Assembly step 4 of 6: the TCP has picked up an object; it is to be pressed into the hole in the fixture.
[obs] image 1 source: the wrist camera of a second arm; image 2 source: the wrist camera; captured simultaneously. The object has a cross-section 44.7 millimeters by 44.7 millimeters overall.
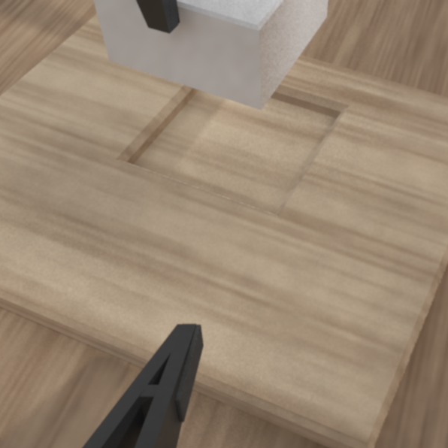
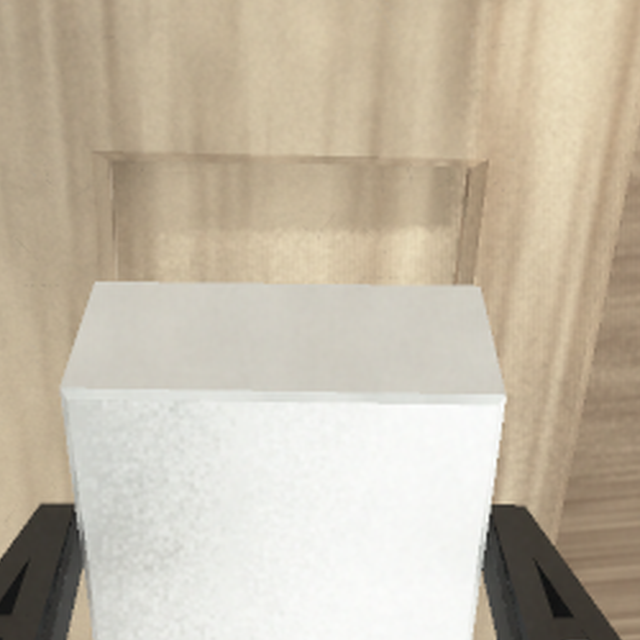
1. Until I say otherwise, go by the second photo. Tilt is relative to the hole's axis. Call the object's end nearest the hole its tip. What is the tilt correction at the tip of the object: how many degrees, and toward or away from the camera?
2° away from the camera
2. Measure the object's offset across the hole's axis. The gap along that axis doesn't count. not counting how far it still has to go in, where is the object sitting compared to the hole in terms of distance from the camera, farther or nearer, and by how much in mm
nearer, 2 mm
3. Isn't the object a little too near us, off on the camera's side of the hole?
Yes
